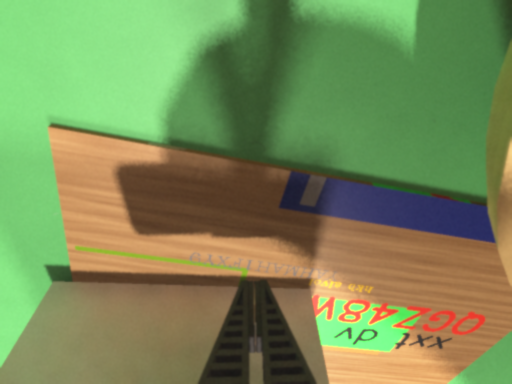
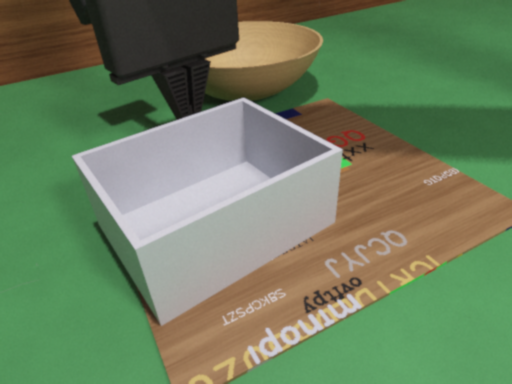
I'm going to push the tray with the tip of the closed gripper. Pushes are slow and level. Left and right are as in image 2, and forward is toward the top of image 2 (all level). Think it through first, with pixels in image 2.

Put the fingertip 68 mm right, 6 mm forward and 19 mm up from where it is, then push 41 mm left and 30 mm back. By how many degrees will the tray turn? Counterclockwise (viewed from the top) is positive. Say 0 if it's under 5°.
Center of mass: (211, 199)
Path: (270, 102) to (217, 120)
Looking along the push, its line passes 51 mm right of the center of mass.
Pushing on the right turns it counterclockwise.
Answer: 14
